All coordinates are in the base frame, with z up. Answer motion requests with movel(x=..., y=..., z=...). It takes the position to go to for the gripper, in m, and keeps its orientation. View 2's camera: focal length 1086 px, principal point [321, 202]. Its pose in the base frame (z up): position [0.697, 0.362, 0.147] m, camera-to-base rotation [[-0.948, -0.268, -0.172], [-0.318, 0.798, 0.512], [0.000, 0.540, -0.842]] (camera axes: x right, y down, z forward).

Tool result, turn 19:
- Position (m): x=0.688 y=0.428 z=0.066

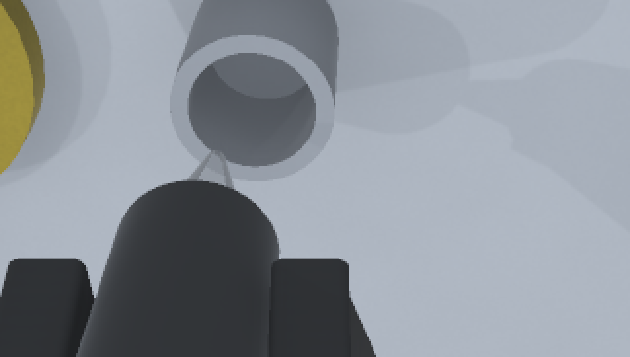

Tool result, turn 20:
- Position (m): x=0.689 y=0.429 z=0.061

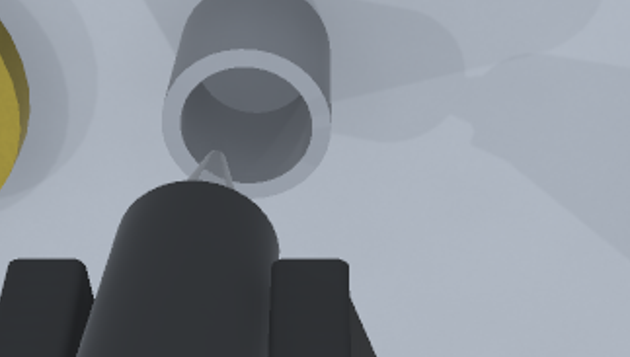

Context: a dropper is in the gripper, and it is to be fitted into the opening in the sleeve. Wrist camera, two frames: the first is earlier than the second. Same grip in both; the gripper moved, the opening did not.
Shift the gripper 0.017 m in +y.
movel(x=0.689, y=0.446, z=0.061)
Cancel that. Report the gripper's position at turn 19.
x=0.688 y=0.428 z=0.066
